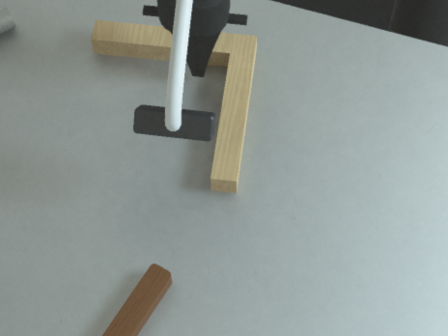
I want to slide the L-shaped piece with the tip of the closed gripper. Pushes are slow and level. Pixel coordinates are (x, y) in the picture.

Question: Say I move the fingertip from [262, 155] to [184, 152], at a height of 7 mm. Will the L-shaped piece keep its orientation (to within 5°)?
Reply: No
